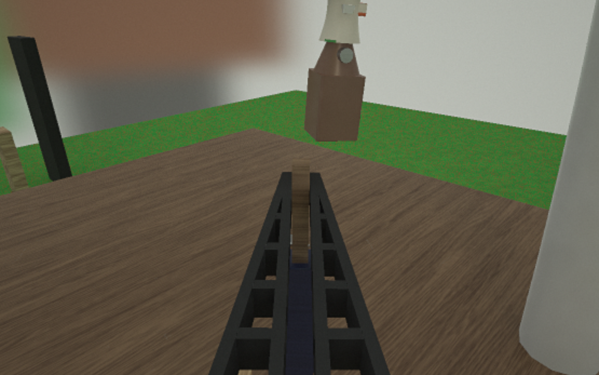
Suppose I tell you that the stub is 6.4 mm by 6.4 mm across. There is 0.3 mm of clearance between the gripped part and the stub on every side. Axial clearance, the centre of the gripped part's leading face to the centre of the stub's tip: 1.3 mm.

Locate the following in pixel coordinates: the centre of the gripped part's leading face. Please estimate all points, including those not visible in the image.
(329, 134)

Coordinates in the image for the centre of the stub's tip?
(301, 161)

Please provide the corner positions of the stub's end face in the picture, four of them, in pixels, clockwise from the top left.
(292, 158), (310, 158), (309, 165), (291, 165)

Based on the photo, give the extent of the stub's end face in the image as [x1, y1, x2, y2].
[291, 158, 310, 165]

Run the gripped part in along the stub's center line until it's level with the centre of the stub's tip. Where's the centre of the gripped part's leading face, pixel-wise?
(329, 137)

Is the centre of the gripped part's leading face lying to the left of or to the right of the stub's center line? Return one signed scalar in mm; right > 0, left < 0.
10.7

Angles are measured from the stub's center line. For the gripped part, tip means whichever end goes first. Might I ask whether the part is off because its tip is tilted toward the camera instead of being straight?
Yes

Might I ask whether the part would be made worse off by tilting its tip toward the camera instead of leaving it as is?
Yes

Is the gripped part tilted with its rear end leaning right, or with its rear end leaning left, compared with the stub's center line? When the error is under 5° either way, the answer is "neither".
neither

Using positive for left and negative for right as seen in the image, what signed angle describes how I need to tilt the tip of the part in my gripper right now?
-4°

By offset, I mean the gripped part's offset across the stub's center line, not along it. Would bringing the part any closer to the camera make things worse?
No

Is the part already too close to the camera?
No

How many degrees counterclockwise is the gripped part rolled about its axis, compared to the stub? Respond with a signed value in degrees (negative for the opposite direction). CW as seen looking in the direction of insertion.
17

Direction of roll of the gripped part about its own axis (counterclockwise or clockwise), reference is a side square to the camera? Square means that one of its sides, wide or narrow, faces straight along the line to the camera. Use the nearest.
Counterclockwise

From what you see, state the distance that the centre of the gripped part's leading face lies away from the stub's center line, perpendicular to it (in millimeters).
26.3 mm
